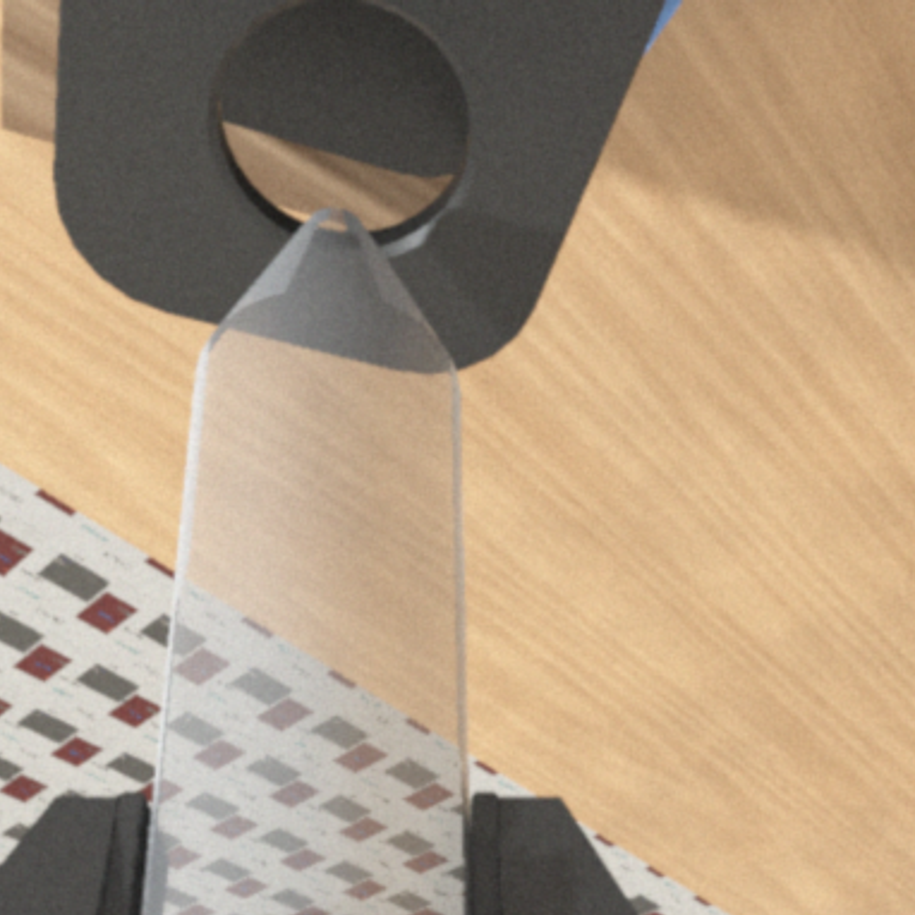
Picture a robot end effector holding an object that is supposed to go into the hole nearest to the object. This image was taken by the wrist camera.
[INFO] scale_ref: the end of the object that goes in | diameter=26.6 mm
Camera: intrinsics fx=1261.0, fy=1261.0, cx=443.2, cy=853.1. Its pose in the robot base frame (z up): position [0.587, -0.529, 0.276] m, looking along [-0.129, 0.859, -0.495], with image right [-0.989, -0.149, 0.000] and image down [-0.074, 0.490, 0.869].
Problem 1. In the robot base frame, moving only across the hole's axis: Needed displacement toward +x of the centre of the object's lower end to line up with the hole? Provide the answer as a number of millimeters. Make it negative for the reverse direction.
-0.3
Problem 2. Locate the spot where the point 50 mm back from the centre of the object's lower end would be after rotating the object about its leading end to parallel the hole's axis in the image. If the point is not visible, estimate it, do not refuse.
(311, 584)
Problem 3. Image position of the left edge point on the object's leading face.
(304, 231)
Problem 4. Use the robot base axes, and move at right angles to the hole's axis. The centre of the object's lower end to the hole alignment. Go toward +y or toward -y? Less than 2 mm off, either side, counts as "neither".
-y
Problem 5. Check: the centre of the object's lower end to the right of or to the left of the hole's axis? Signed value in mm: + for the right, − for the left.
-0.3
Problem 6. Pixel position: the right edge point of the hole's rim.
(469, 156)
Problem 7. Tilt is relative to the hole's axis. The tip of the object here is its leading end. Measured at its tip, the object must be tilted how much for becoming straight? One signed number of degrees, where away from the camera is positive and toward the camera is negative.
+4°
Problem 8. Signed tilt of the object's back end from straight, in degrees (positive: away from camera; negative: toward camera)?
+4°
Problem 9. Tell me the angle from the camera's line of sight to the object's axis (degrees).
39 degrees
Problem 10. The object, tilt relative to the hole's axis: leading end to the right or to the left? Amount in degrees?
Left, 1 degree
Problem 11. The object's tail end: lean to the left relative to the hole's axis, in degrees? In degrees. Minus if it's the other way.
-1
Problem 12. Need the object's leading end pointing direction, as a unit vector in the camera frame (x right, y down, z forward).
[-0.01, -0.90, 0.43]
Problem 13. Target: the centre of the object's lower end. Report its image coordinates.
(335, 234)
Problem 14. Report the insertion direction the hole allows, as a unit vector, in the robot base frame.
[0.00, 0.00, -1.00]
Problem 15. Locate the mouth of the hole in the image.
(344, 140)
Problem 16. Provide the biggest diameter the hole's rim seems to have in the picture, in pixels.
260 px
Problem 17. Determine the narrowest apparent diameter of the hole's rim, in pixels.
242 px
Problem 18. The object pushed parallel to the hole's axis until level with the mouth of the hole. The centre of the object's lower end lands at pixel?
(339, 173)
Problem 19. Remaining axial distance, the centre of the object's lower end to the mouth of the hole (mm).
11.0 mm
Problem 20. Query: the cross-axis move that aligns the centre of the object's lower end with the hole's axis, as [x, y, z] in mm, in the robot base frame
[-0.3, -3.9, 0.0]
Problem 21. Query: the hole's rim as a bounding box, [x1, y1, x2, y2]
[216, 4, 470, 254]
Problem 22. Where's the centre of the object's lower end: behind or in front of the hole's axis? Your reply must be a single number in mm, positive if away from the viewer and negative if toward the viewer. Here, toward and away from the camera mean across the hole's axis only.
3.9
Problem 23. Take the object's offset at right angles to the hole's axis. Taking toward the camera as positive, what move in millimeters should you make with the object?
3.9 mm
